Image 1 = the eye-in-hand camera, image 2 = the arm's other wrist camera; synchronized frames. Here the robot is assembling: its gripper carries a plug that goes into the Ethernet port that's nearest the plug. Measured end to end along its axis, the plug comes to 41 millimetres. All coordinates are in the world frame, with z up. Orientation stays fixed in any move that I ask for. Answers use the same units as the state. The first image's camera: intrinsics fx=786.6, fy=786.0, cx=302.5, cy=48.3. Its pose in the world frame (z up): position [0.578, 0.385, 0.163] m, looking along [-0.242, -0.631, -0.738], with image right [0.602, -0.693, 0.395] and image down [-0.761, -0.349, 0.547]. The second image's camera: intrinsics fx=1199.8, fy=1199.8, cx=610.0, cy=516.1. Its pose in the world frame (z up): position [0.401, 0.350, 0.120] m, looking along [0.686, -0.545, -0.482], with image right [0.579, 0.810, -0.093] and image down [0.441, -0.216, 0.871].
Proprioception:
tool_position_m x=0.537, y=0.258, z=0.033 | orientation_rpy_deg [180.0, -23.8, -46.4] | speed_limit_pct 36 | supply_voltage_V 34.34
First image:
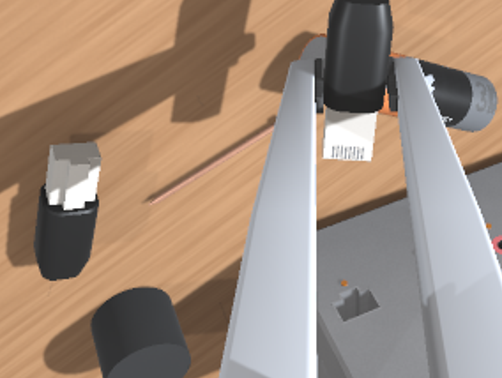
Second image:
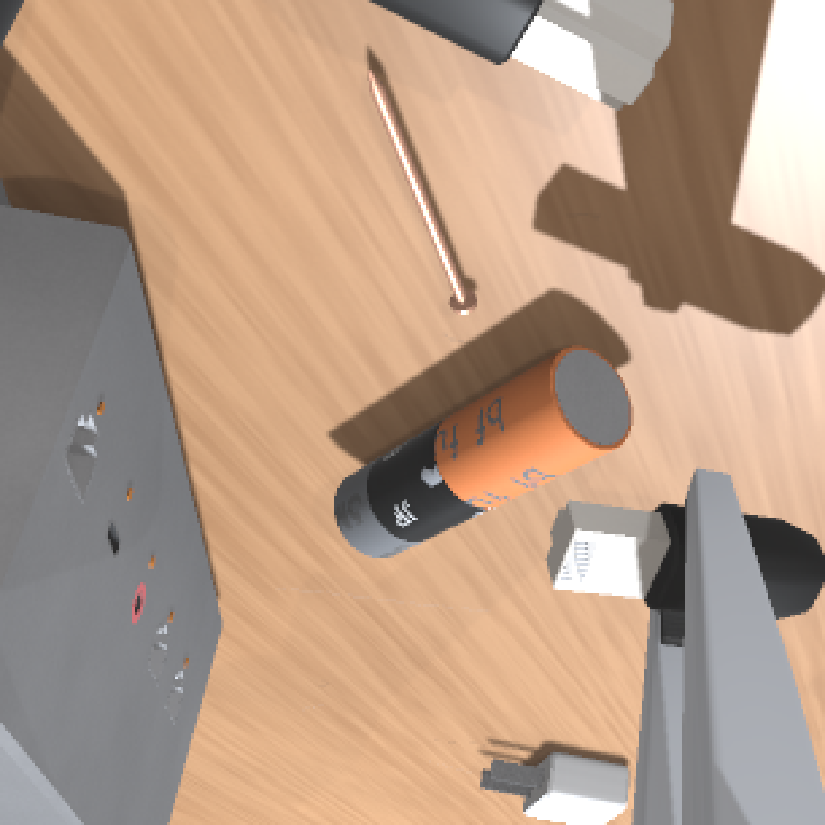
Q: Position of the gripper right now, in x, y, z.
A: x=0.537, y=0.258, z=0.033
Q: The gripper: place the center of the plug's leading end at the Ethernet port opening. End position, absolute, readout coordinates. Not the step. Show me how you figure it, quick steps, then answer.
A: Now at x=0.537, y=0.258, z=0.033
Move by x=-0.047, y=-0.051, z=-0.003
x: 0.537 - 0.047 = 0.490
y: 0.258 - 0.051 = 0.207
z: 0.033 - 0.003 = 0.030
Answer: x=0.490, y=0.207, z=0.030
